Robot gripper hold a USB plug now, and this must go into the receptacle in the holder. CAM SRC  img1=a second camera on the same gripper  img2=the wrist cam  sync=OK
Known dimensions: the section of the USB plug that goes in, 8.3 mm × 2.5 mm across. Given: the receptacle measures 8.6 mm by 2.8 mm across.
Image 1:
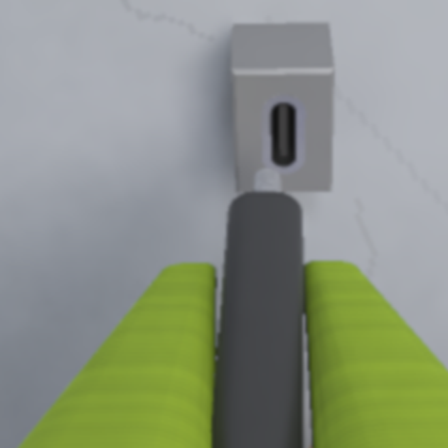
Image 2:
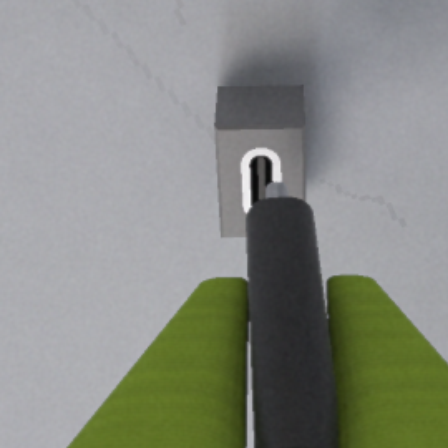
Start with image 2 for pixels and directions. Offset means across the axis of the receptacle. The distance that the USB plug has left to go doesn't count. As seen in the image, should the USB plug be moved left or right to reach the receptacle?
Left

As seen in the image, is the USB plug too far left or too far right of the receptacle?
Too far right

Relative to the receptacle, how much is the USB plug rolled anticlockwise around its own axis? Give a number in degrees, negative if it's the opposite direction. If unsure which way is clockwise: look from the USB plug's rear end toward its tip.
0

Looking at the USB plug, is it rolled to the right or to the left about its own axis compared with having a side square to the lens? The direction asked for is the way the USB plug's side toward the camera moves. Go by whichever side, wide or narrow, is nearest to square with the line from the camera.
Right

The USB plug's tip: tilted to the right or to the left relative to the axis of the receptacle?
Left

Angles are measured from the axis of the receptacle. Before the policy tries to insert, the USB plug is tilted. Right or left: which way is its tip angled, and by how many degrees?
Left, 2 degrees

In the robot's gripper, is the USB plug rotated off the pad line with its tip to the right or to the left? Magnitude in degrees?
Left, 2°

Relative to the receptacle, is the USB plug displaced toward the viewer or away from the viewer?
Toward the viewer

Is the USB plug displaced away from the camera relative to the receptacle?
No
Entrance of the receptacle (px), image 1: (283, 135)
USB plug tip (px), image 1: (267, 199)
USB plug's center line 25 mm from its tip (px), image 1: (260, 396)
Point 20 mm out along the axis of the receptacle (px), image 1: (290, 268)
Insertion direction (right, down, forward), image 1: [0.00, -0.52, 0.85]
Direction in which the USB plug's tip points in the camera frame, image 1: [0.04, -0.53, 0.85]
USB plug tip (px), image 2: (277, 210)
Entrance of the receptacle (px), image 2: (261, 184)
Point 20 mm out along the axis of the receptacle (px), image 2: (260, 299)
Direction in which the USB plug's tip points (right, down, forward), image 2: [-0.04, -0.48, 0.87]
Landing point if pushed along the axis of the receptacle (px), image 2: (276, 169)
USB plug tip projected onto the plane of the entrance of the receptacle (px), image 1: (266, 151)
